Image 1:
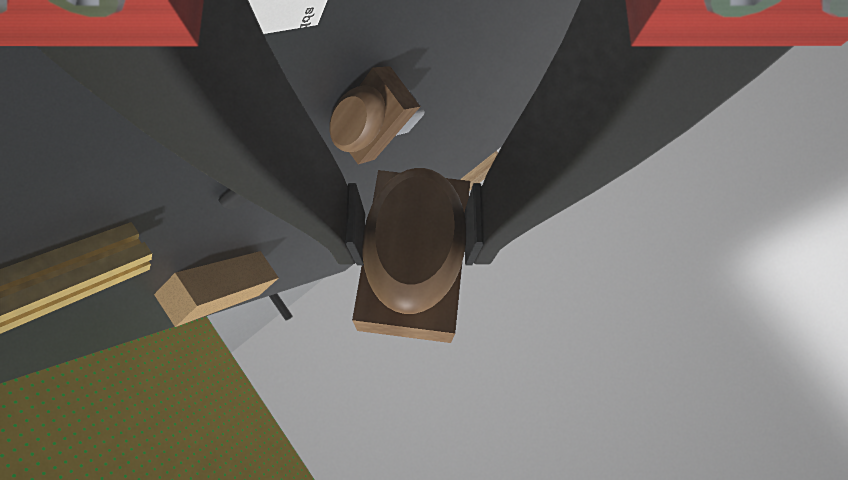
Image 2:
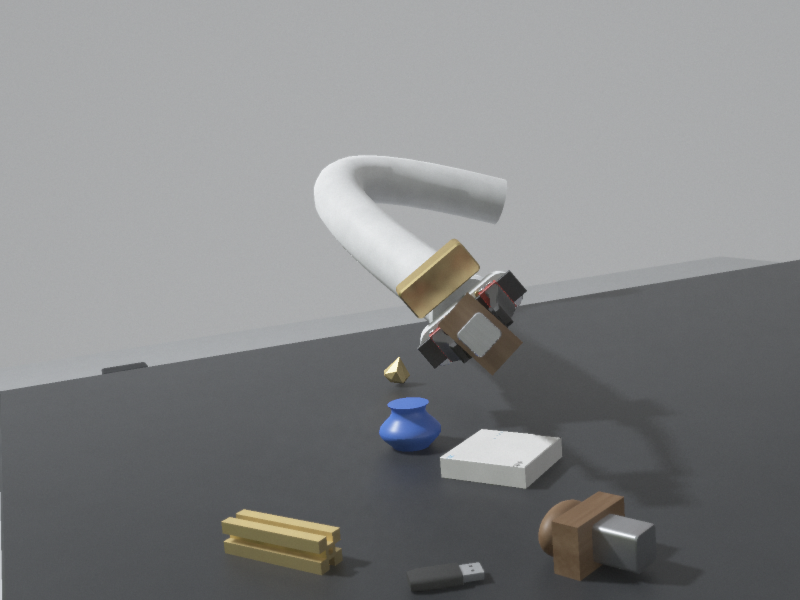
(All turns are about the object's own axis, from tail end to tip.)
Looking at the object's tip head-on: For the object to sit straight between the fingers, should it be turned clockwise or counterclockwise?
clockwise
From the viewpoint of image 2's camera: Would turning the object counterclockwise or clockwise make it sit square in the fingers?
clockwise
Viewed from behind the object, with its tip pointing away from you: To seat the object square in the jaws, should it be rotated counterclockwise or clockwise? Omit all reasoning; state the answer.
counterclockwise
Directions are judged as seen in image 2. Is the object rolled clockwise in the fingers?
no
